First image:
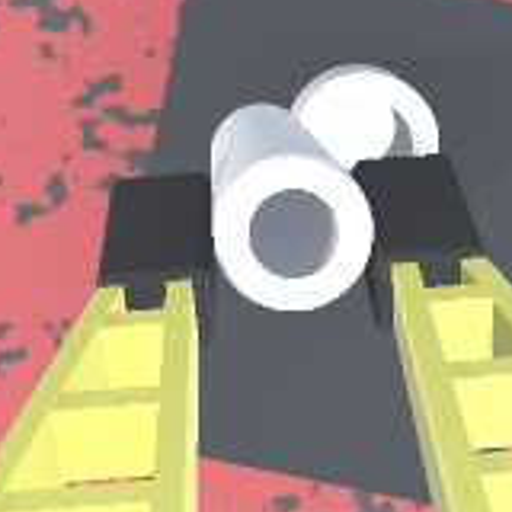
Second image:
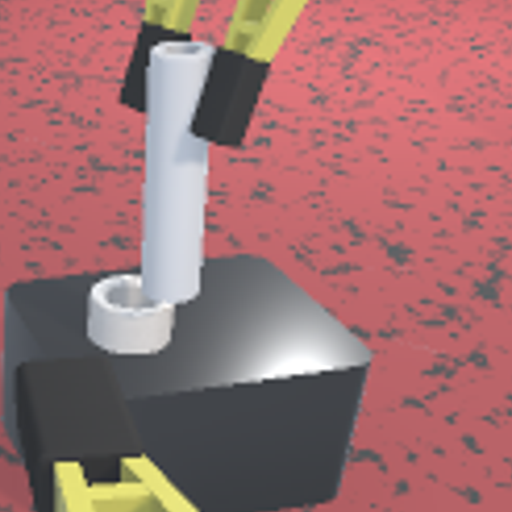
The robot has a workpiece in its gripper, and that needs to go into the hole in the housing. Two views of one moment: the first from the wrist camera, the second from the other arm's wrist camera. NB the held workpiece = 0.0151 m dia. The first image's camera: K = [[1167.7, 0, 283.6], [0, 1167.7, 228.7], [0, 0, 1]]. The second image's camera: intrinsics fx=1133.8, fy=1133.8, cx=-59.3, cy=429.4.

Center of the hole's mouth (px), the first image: (364, 148)
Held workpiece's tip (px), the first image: (262, 155)
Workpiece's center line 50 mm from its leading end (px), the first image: (284, 211)
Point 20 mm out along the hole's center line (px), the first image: (378, 172)
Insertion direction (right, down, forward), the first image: [-0.03, -0.23, 0.97]
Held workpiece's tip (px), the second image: (169, 289)
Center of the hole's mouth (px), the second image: (132, 293)
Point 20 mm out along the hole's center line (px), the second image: (139, 227)
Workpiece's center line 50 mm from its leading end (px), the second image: (179, 102)
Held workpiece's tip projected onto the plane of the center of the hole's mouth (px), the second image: (166, 318)
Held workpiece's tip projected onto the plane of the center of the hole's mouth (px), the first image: (261, 145)
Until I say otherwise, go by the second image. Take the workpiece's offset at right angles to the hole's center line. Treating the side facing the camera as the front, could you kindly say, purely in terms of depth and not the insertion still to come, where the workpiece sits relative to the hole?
In front of it
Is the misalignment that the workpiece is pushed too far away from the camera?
No
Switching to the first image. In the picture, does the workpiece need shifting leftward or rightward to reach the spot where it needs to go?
It needs shifting rightward.
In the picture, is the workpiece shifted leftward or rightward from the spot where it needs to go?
It's shifted leftward.
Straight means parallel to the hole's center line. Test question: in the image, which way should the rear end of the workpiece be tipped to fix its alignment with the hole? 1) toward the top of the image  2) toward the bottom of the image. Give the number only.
2
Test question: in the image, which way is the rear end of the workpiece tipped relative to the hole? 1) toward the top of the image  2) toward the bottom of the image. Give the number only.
1
